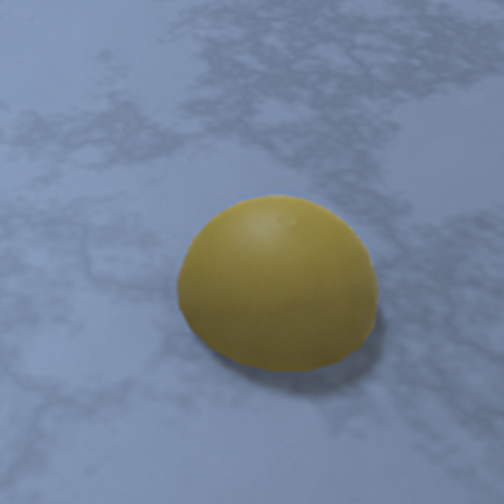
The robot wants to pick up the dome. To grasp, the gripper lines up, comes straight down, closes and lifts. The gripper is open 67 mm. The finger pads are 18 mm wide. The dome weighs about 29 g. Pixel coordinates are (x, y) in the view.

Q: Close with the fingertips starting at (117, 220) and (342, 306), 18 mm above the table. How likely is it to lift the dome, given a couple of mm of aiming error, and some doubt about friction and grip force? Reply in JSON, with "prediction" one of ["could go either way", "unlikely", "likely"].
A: {"prediction": "unlikely"}
